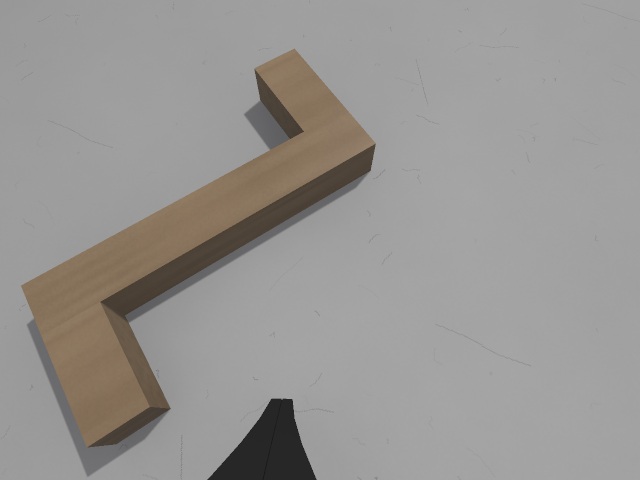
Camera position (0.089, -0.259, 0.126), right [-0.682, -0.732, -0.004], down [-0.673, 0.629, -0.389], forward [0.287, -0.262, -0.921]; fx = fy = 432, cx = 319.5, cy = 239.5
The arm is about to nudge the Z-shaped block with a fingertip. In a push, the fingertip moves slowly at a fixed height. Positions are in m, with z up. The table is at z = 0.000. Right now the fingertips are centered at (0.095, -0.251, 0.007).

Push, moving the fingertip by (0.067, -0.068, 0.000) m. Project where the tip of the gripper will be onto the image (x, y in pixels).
(303, 118)

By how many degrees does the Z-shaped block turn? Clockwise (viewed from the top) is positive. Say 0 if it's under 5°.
-21
